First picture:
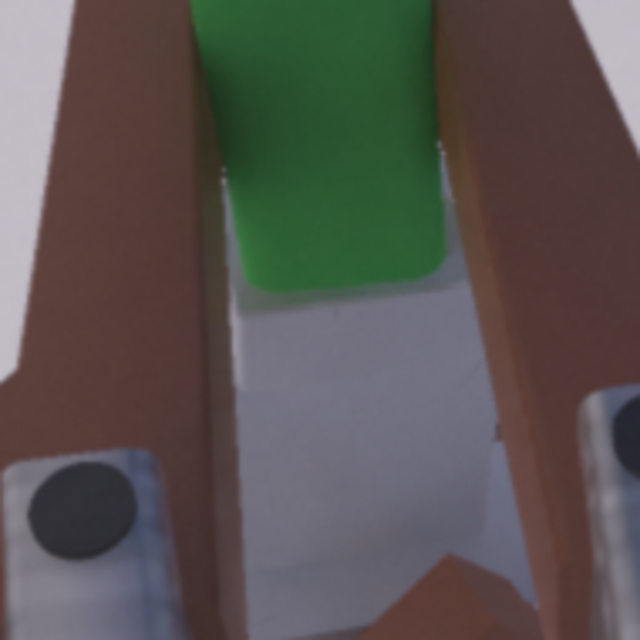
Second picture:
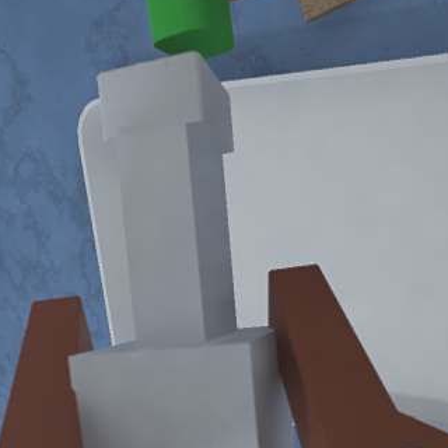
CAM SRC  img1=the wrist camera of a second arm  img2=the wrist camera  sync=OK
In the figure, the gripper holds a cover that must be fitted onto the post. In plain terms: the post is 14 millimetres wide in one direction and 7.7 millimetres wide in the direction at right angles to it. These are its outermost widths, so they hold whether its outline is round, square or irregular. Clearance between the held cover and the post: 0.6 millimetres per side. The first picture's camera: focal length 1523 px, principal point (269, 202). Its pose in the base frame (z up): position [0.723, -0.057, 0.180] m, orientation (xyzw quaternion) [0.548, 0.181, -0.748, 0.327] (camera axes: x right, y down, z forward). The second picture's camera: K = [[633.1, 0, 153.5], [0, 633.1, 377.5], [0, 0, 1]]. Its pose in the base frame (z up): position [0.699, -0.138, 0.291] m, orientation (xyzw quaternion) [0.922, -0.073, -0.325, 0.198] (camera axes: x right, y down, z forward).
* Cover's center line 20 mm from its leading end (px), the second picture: (181, 230)
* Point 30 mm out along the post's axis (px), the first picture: (376, 504)
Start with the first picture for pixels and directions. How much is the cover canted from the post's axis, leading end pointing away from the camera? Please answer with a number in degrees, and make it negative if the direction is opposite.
-1
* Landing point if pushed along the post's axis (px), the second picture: (164, 58)
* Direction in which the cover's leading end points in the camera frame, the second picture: [-0.10, -0.99, -0.11]
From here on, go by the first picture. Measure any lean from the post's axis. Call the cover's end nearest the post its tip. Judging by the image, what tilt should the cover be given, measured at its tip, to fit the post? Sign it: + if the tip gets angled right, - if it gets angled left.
-6°
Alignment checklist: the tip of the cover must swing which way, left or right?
left
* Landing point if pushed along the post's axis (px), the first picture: (352, 194)
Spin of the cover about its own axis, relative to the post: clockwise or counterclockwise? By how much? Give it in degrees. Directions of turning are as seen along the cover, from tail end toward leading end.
9 deg clockwise
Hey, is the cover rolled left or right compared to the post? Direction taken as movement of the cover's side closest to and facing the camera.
Right
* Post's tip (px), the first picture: (343, 246)
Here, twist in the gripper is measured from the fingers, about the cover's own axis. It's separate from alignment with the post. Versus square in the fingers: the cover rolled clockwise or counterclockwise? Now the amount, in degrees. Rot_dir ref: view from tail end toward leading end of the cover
16 deg counterclockwise
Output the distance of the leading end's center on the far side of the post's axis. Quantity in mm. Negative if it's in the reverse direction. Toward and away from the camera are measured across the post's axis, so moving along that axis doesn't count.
5
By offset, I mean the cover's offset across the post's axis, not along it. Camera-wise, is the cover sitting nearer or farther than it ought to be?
farther
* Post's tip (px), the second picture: (195, 46)
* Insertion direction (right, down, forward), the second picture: [-0.16, -0.97, -0.19]
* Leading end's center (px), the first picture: (356, 228)
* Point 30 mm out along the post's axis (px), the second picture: (226, 271)
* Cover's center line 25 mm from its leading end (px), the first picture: (352, 438)
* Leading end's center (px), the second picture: (168, 84)
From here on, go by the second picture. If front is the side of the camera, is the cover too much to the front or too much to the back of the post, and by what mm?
Too much to the back, 3 mm.
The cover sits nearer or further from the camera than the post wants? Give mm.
Further, 3 mm.
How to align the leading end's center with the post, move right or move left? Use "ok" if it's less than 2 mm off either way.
Right
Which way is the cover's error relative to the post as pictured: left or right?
Left
